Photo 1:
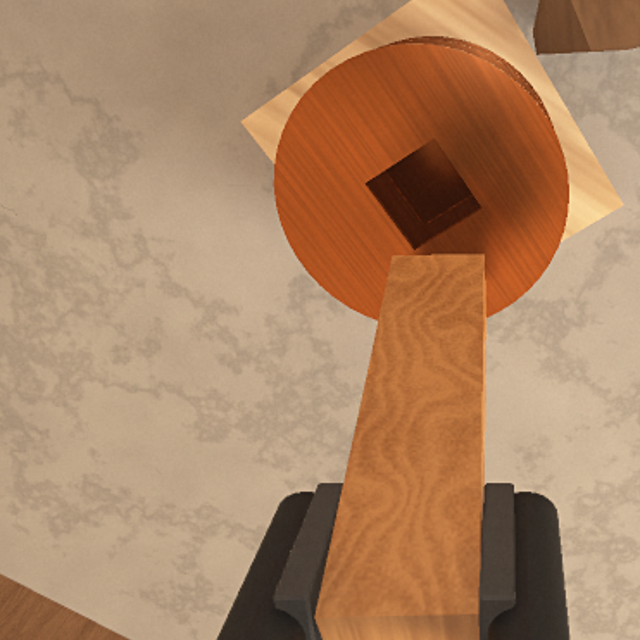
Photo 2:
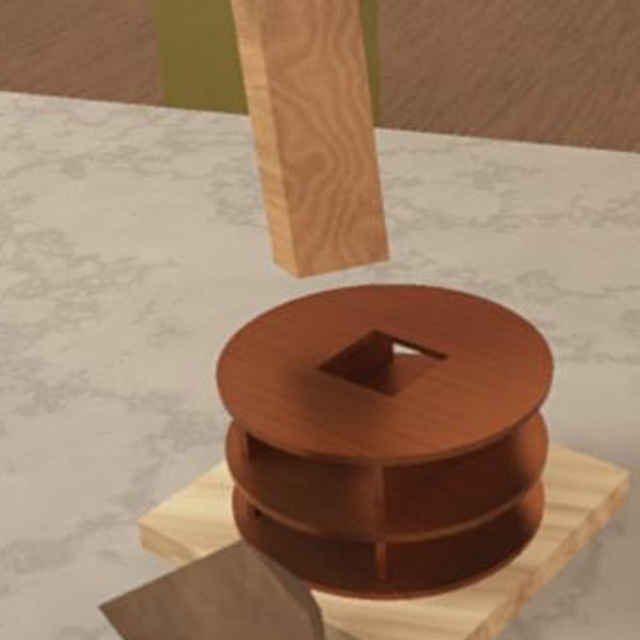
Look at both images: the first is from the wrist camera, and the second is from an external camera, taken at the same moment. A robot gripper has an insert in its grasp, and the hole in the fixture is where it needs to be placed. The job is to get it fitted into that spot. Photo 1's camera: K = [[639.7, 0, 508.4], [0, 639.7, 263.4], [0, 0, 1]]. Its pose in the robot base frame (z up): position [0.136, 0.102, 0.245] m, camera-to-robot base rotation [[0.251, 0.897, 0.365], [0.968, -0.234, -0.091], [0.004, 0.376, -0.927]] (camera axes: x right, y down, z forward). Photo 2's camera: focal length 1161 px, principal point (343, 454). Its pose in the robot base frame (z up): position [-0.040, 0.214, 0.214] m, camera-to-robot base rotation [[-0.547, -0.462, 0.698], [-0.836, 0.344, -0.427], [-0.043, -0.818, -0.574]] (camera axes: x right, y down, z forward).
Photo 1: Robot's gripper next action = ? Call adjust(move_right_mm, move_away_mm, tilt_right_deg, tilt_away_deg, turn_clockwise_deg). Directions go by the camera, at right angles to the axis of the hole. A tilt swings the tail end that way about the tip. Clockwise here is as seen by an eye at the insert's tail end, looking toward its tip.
adjust(-13.1, -19.1, -5, -13, -32)
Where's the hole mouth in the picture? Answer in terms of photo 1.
(424, 196)
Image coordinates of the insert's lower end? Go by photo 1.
(441, 290)
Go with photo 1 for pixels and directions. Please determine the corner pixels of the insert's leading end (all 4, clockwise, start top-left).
(392, 255), (484, 254), (486, 323), (401, 324)
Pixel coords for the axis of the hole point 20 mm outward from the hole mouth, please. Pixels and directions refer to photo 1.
(415, 216)
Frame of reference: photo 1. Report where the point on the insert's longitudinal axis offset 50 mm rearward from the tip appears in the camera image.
(427, 429)
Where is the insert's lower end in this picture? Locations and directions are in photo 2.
(330, 261)
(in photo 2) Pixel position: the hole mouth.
(382, 362)
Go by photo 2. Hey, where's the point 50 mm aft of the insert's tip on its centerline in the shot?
(302, 68)
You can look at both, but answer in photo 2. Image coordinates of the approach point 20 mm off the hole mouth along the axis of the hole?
(380, 294)
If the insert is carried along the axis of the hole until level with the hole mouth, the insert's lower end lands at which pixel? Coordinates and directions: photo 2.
(334, 329)
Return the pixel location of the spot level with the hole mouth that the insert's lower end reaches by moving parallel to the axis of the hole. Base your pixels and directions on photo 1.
(447, 263)
